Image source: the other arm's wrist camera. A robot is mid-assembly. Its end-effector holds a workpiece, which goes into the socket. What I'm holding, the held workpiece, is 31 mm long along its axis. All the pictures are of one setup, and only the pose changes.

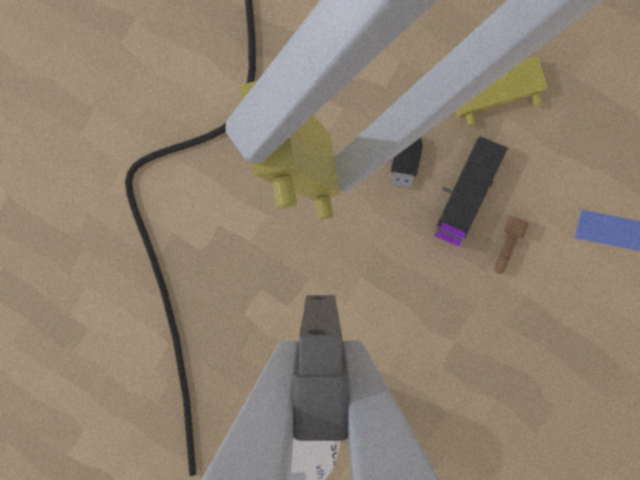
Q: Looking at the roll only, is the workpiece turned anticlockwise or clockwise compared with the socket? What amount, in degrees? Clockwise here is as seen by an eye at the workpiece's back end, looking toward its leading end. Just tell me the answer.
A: 13° clockwise
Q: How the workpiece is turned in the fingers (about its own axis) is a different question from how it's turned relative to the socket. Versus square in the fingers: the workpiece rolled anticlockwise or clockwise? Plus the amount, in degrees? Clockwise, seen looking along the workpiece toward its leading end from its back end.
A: 8° anticlockwise
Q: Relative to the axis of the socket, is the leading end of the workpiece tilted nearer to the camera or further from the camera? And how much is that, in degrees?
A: 7° nearer
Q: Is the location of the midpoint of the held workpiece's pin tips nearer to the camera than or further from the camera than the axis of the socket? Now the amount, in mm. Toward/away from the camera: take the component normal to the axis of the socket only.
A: 3.5 mm further
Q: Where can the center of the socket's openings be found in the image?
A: [320, 311]
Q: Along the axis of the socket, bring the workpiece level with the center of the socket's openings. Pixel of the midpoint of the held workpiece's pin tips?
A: [310, 309]

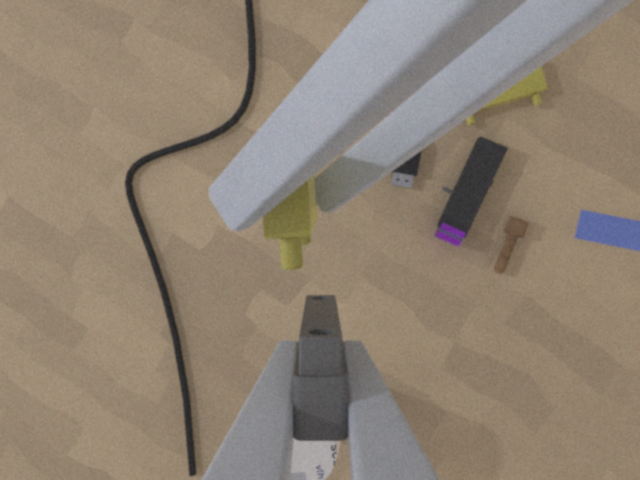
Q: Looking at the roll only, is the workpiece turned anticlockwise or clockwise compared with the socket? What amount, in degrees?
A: 1° clockwise
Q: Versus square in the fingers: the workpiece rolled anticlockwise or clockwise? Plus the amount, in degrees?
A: 23° anticlockwise
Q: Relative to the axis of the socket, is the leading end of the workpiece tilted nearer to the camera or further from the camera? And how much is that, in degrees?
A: 3° further
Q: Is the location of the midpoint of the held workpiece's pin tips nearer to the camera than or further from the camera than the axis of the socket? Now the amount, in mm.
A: 1.9 mm nearer
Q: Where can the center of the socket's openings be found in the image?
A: [320, 311]
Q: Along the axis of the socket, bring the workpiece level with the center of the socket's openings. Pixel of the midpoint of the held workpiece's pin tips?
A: [299, 313]

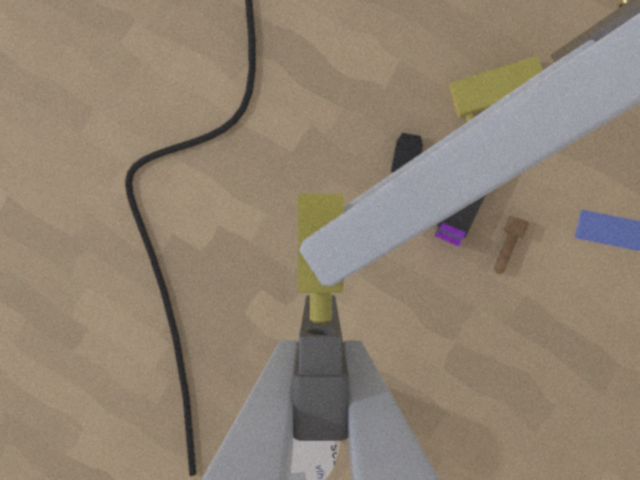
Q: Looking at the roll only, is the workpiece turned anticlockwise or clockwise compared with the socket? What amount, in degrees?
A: 0°
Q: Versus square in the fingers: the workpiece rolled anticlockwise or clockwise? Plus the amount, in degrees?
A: 0°
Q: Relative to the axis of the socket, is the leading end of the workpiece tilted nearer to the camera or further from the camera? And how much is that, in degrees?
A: 0°
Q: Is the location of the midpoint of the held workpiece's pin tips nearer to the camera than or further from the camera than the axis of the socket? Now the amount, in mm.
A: 0.0 mm
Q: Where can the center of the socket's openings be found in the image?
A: [320, 311]
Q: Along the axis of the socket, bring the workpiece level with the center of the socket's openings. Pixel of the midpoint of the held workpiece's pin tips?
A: [320, 311]

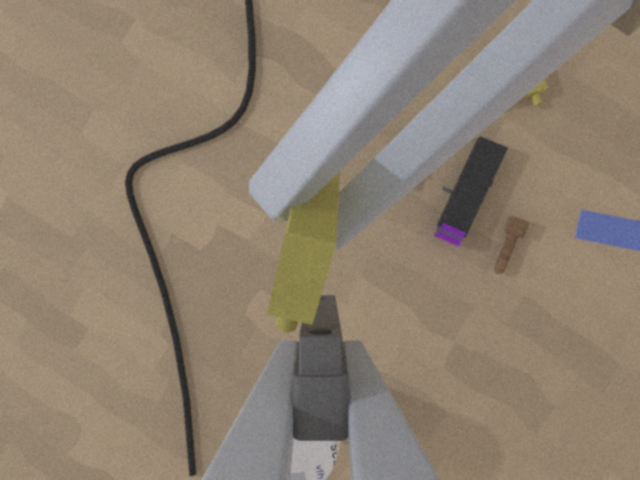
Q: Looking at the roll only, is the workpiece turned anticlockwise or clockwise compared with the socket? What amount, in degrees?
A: 0°
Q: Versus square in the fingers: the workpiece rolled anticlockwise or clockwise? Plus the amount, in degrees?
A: 31° anticlockwise
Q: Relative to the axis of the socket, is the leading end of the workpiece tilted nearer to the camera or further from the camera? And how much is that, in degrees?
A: 31° further
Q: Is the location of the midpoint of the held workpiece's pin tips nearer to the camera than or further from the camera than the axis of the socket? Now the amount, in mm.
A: 2.5 mm nearer
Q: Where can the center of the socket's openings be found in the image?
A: [320, 311]
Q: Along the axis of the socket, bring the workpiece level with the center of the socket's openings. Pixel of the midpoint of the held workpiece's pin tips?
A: [296, 313]

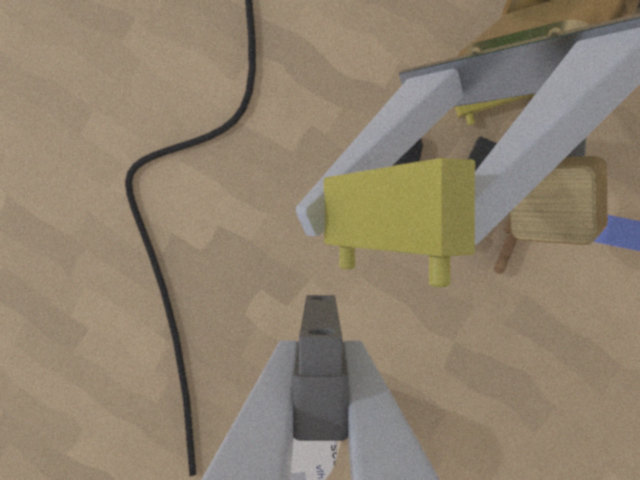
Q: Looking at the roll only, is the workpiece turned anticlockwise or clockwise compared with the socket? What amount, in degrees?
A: 27° anticlockwise
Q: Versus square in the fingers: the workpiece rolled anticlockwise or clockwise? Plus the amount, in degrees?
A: 19° clockwise
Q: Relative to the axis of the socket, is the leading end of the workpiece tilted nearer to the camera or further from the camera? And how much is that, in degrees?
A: 0°
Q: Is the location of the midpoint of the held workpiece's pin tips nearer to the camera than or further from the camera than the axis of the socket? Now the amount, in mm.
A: 1.6 mm further
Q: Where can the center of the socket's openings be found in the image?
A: [320, 311]
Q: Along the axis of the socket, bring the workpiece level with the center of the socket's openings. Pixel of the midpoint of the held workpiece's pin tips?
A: [386, 311]

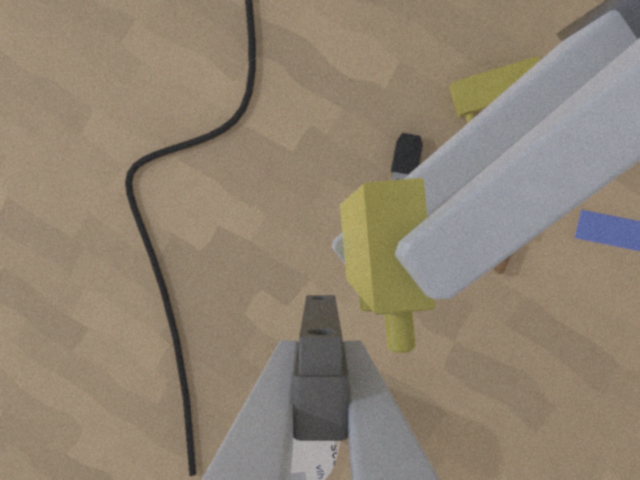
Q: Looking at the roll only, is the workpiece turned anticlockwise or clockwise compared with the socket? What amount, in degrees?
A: 2° anticlockwise
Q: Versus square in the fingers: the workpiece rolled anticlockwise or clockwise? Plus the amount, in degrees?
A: 7° clockwise
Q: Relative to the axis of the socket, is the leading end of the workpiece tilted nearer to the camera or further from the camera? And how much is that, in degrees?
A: 2° nearer
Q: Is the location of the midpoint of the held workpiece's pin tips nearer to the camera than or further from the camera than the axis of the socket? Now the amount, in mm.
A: 26.9 mm nearer
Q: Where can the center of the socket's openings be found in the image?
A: [320, 311]
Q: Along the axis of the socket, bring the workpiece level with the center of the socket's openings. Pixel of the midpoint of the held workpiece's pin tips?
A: [382, 337]

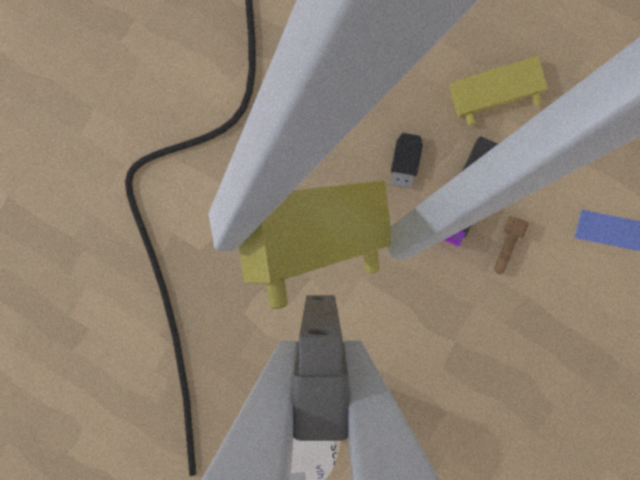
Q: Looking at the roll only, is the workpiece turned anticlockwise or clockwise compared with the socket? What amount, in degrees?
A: 41° clockwise
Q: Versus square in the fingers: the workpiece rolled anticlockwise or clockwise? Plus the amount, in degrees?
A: 11° anticlockwise
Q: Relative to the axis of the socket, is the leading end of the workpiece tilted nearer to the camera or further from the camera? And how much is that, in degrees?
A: 2° further
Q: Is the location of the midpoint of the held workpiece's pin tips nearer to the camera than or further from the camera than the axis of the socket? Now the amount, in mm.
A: 7.8 mm further
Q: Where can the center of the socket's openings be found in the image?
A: [320, 311]
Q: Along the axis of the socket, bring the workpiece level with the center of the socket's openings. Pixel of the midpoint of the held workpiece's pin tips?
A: [331, 306]

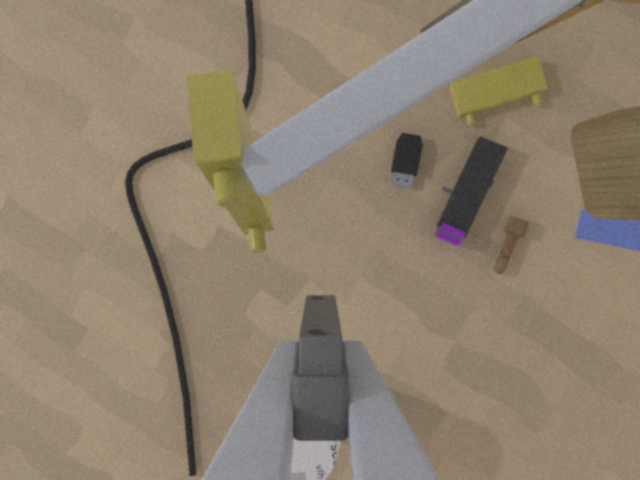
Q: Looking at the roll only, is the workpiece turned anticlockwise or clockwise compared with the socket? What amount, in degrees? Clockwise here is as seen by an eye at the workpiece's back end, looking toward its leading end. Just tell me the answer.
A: 0°
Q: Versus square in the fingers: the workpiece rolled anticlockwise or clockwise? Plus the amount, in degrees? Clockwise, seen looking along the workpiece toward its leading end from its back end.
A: 18° clockwise
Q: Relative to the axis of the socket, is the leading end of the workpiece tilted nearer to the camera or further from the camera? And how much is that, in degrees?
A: 19° nearer
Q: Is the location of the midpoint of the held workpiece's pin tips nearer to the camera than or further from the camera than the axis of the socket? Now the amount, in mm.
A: 5.9 mm nearer
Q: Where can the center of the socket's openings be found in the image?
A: [320, 311]
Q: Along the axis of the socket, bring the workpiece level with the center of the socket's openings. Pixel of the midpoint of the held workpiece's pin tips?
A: [246, 317]
